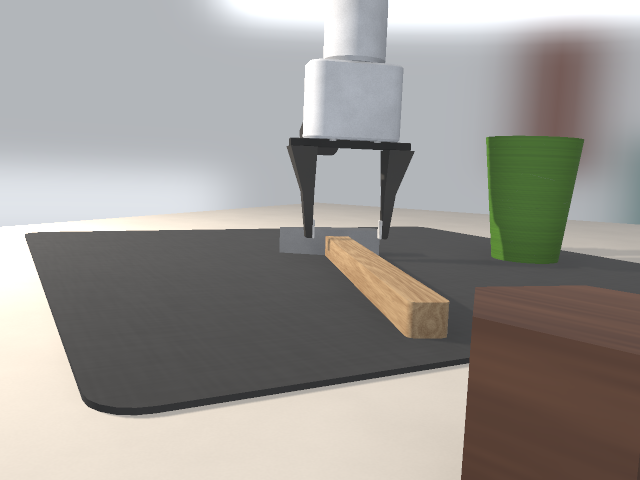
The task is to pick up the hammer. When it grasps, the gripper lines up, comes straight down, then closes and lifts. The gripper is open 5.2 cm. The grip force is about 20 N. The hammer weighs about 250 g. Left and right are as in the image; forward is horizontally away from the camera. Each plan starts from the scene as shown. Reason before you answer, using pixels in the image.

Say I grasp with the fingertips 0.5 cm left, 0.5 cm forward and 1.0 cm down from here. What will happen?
Open fingertips: (307, 249) and (371, 250)
Their height above the table: 0.6 cm
Way in: clear.
The fingers overlap it by 1.0 cm from their tips.
Width at the pads: 1.8 cm
Once gripped, the pads press on it head-on.
Weight: about 250 g
Center of mass: (341, 244), 0.2 cm horizontally from the middle of where it's gripped
The pads can hold that.
Answer: It's held firmly, and lifts cleanly.

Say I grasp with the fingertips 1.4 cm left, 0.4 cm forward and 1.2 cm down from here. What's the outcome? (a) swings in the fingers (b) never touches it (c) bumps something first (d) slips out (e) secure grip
Open fingertips: (295, 251) and (359, 251)
Their height above the table: 0.4 cm
Way in: clear.
The fingers overlap it by 1.1 cm from their tips.
Width at the pads: 1.8 cm
Once gripped, the pads press on it head-on.
Weight: about 250 g
Center of mass: (341, 244), 0.3 cm horizontally from the middle of where it's gripped
The pads can hold that.
Answer: e

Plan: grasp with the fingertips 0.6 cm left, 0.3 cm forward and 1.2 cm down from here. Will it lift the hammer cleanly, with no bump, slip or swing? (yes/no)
Open fingertips: (305, 251) and (369, 252)
Their height above the table: 0.4 cm
Way in: clear.
The fingers overlap it by 1.1 cm from their tips.
Width at the pads: 1.8 cm
Once gripped, the pads press on it head-on.
Weight: about 250 g
Center of mass: (341, 244), 0.2 cm horizontally from the middle of where it's gripped
The pads can hold that.
Answer: yes

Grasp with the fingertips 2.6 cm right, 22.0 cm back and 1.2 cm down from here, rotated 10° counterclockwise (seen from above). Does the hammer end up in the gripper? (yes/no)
Open fingertips: (374, 336) and (483, 328)
Their height above the table: 0.3 cm
Way in: clear.
The fingers overlap it by 1.2 cm from their tips.
They only catch its edge, so the first finger pushes it aside.
Answer: no

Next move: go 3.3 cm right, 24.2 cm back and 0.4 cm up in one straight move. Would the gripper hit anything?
Path of the gripper's tip: (346, 238) to (463, 308)
Height above the table: 1.6 cm to 1.9 cm
Nothing is in the way.
Answer: No

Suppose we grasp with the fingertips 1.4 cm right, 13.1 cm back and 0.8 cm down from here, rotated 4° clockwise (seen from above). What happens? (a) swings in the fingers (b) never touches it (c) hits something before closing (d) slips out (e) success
Open fingertips: (335, 280) and (425, 282)
Their height above the table: 0.7 cm
Way in: clear.
The fingers overlap it by 0.8 cm from their tips.
Width at the pads: 1.8 cm
Once gripped, the pads press on it head-on.
Weight: about 250 g
Center of mass: (341, 244), 13.6 cm horizontally from the middle of where it's gripped
That's more twist than the pads can resist.
Answer: a

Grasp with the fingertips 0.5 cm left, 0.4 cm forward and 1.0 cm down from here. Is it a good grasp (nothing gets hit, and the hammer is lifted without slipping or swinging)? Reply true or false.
Open fingertips: (306, 250) and (370, 251)
Their height above the table: 0.5 cm
Way in: clear.
The fingers overlap it by 1.0 cm from their tips.
Width at the pads: 1.8 cm
Once gripped, the pads press on it head-on.
Weight: about 250 g
Center of mass: (341, 244), 0.2 cm horizontally from the middle of where it's gripped
The pads can hold that.
Answer: true

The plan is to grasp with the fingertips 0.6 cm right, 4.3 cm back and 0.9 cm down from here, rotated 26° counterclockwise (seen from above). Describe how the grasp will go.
Open fingertips: (327, 259) and (383, 255)
Their height above the table: 0.7 cm
Way in: clear.
The fingers overlap it by 0.8 cm from their tips.
Width at the pads: 2.2 cm
Once gripped, the pads press on it about 20° from head-on.
Weight: about 250 g
Center of mass: (341, 244), 5.0 cm horizontally from the middle of where it's gripped
That's more twist than the pads can resist.
Answer: It swings in the fingers, since they grip too far from its center of mass.
